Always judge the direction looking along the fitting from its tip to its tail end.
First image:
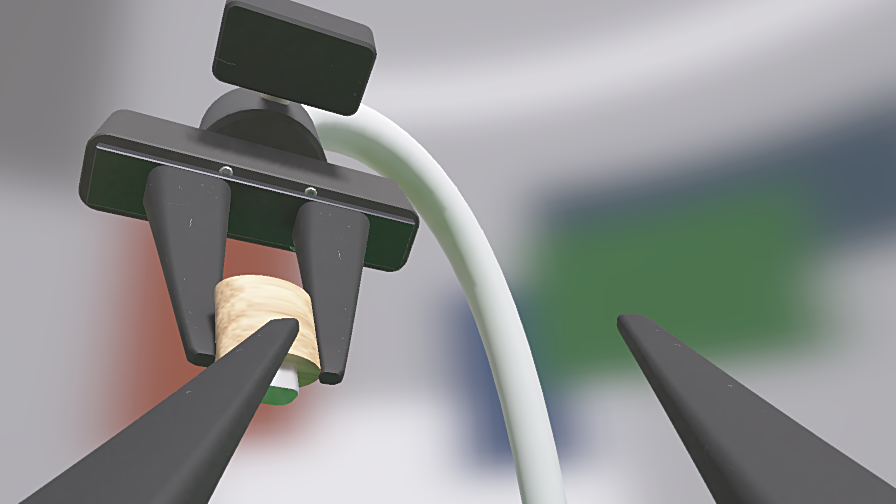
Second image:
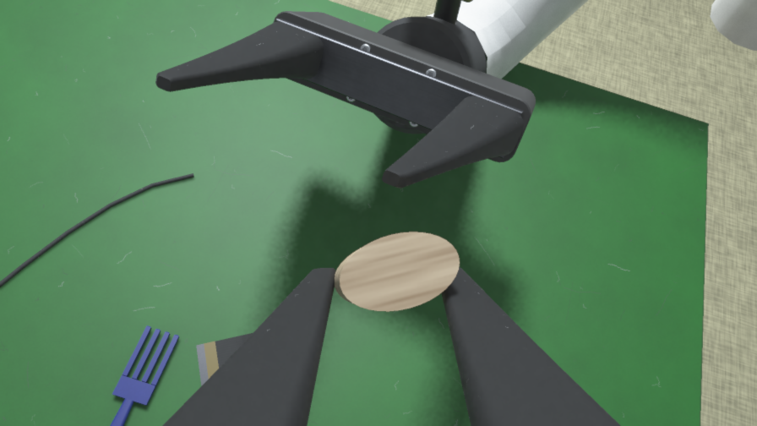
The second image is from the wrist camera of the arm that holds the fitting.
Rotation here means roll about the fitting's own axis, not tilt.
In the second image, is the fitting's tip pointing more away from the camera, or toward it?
Away

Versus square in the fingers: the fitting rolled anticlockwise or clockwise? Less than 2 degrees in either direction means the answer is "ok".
Clockwise

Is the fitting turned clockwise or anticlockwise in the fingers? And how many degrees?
13 degrees clockwise
